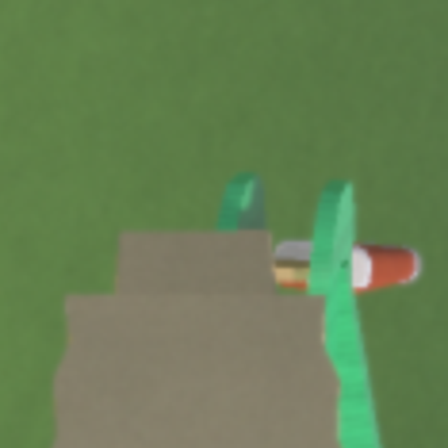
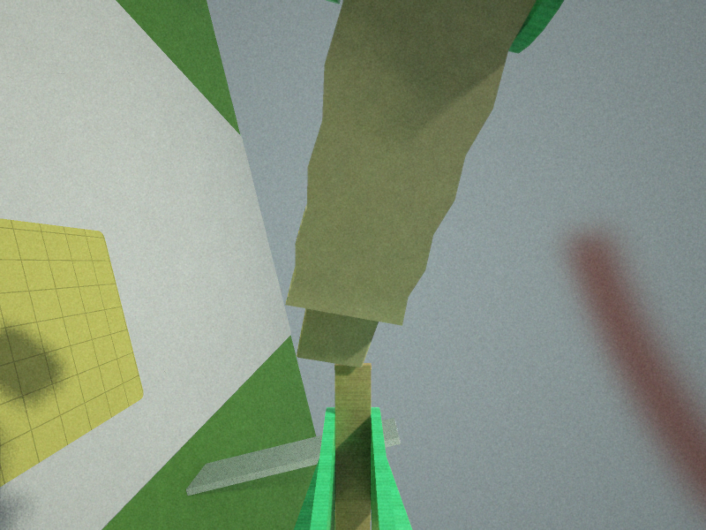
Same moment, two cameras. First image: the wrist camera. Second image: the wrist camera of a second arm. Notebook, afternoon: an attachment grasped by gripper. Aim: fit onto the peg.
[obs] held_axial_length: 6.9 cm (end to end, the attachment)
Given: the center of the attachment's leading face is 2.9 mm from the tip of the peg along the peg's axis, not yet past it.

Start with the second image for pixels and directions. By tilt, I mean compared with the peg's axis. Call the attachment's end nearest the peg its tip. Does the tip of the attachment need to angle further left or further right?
Further right
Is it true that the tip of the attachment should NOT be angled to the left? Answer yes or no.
yes
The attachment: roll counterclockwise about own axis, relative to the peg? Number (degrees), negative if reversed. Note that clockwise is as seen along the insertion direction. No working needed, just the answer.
3
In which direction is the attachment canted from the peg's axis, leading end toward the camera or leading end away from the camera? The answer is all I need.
away
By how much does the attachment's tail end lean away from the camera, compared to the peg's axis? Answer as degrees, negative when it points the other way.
-28
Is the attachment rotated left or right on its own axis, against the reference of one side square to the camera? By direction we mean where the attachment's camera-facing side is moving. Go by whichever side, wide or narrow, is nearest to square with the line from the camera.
right
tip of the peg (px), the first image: (251, 271)
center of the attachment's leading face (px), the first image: (195, 264)
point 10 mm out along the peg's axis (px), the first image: (231, 273)
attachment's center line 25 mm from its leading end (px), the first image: (196, 429)
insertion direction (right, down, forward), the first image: [0.23, 0.12, 0.97]
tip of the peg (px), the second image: (353, 364)
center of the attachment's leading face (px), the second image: (330, 350)
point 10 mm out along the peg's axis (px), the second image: (353, 316)
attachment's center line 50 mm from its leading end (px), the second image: (404, 87)
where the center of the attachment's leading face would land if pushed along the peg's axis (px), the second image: (330, 363)
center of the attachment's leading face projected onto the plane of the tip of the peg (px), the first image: (201, 264)
